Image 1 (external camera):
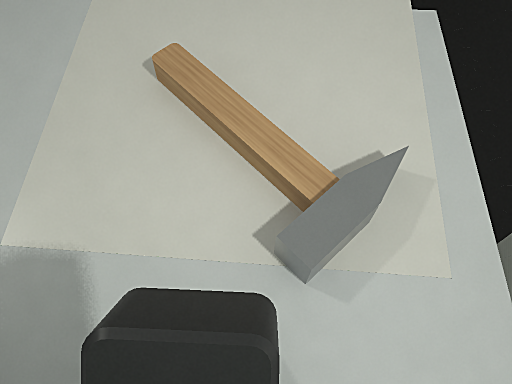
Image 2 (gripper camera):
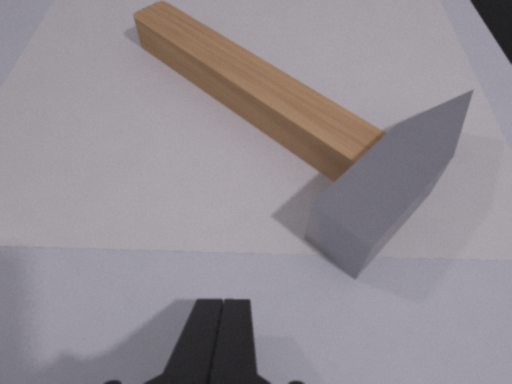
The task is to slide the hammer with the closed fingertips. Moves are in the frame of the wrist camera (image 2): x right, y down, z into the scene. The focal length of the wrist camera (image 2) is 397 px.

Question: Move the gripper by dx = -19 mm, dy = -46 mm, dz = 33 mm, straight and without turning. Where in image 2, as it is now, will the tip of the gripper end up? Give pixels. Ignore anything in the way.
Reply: (186, 194)

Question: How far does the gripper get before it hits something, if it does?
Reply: All the way

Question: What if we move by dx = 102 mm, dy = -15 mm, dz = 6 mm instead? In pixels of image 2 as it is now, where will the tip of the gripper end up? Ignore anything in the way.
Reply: (494, 274)

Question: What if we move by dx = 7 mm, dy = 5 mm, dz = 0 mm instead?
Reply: (243, 335)

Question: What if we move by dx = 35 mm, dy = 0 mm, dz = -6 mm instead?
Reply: (322, 326)
